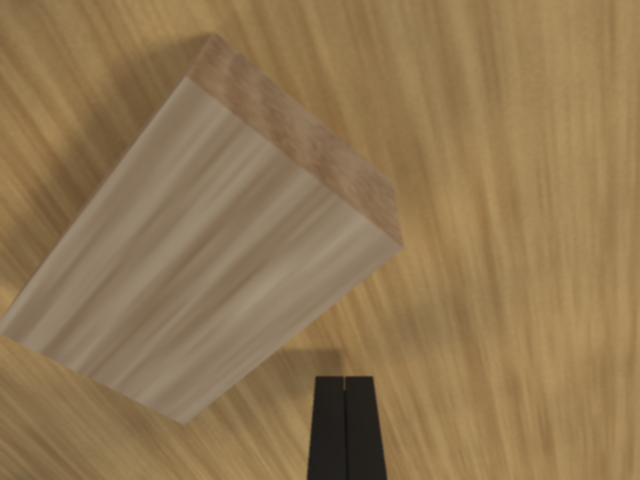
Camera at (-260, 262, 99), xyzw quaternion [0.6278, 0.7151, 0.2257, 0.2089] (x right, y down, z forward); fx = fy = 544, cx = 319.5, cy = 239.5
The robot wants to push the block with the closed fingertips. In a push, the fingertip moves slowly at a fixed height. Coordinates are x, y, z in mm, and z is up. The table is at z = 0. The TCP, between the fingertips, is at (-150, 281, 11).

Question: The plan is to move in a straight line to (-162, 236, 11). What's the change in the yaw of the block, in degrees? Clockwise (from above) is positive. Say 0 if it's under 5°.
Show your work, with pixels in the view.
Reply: The push goes from (344, 396) to (162, 345).
In the view, it goes mostly left.
The center of mass is at (197, 254).
The push's line passes below the center of mass.
Pushing left, below the center of mass, turns it clockwise.
Answer: 27

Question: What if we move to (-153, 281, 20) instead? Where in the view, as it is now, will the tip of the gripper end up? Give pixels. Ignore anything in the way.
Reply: (347, 417)
